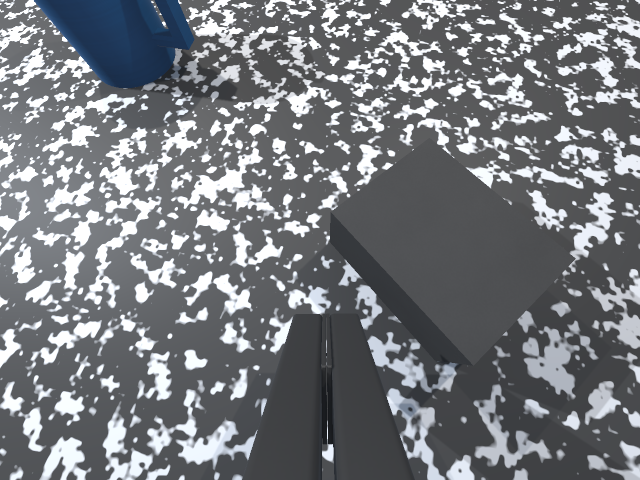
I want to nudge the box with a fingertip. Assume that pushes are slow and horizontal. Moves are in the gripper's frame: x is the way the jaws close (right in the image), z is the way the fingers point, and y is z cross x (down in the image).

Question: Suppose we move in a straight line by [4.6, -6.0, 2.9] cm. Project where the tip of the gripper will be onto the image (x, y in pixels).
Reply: [413, 203]

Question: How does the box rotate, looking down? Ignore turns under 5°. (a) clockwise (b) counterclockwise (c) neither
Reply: a
